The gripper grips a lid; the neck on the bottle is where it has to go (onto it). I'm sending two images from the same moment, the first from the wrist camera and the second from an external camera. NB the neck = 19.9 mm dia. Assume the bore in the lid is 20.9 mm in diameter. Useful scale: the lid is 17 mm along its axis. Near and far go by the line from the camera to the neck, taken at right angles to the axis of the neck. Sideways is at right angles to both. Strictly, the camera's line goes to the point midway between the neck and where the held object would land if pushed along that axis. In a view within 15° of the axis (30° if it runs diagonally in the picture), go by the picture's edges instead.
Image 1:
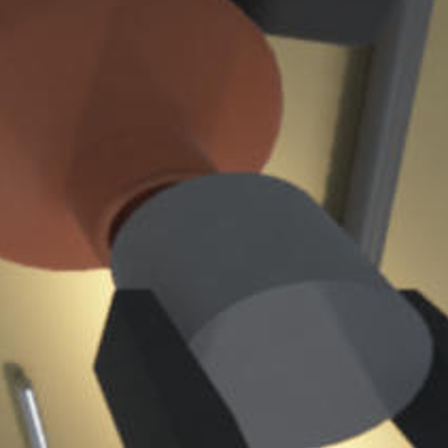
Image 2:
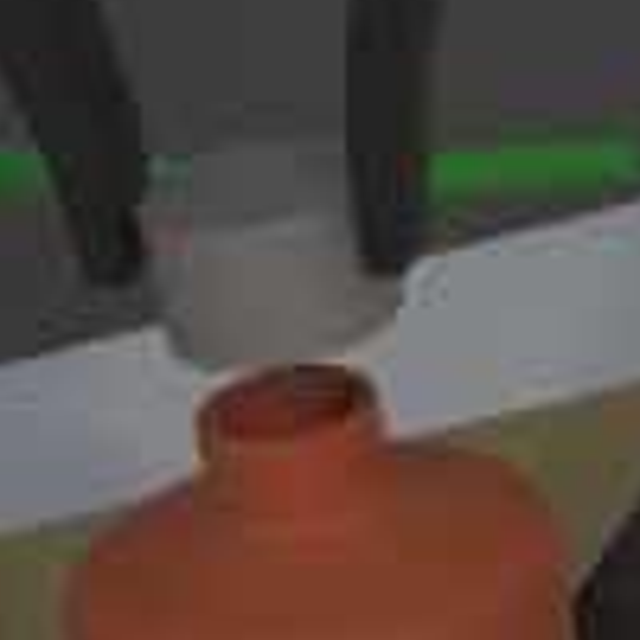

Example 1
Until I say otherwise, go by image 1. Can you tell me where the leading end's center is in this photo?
(216, 253)
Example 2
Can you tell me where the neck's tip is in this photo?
(169, 229)
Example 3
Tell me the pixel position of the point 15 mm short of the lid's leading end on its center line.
(291, 358)
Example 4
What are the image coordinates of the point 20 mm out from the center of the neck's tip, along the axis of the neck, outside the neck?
(266, 360)
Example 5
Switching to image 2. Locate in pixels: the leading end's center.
(287, 321)
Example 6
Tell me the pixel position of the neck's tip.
(285, 403)
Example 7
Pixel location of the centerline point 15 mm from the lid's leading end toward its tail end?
(258, 196)
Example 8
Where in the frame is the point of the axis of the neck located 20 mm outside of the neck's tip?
(256, 237)
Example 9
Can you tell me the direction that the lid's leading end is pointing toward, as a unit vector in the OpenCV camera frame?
[0.12, 0.91, 0.39]
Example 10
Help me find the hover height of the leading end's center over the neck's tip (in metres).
0.0081 m
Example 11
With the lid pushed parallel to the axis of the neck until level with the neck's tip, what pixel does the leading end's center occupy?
(299, 387)
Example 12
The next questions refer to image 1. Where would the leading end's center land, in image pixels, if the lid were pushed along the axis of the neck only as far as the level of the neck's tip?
(179, 206)
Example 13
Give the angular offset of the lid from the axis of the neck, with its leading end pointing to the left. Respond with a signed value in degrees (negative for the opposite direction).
-2
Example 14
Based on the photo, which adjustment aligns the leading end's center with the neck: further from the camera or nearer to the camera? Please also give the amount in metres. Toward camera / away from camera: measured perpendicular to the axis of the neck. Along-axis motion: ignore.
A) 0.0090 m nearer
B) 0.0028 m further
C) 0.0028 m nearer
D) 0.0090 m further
B
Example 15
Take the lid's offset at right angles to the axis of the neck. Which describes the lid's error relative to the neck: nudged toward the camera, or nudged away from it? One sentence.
It's nudged toward the camera.
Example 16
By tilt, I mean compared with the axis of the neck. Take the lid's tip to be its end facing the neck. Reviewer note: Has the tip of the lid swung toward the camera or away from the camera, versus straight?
The tip has swung 2° away from the camera.
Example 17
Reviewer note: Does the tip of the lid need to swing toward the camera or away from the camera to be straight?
The tip needs to swing 2° toward the camera.
